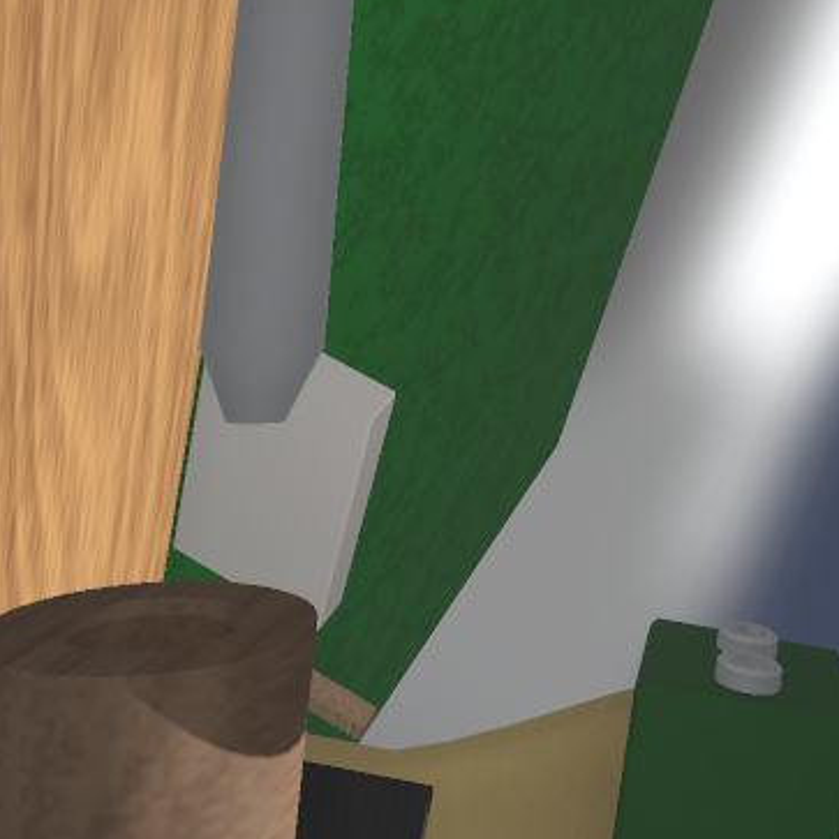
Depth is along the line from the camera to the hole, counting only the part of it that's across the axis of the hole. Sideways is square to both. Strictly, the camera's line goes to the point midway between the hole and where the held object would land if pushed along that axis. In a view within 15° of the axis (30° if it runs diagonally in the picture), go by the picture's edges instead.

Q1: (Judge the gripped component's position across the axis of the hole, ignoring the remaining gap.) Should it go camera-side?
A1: Yes.
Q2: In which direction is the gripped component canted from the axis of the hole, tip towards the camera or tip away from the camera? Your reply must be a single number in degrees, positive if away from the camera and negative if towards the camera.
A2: -3
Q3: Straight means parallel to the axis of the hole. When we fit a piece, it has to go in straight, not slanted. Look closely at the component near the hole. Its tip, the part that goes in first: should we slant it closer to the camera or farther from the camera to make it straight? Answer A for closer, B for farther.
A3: B
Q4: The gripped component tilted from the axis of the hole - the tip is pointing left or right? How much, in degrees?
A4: 1 degree right
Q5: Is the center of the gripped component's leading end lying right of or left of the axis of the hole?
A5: Right
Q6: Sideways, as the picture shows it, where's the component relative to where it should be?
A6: Too far right
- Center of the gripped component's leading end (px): (255, 421)
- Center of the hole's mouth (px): (154, 622)
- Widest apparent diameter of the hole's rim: 167 px
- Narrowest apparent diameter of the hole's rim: 44 px
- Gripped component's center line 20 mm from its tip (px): (282, 151)
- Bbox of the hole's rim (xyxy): [69, 600, 235, 647]
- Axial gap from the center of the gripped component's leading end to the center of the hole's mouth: 11.4 mm
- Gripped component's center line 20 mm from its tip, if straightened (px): (287, 150)
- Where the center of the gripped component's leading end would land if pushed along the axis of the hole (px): (235, 589)
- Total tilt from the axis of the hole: 4 degrees
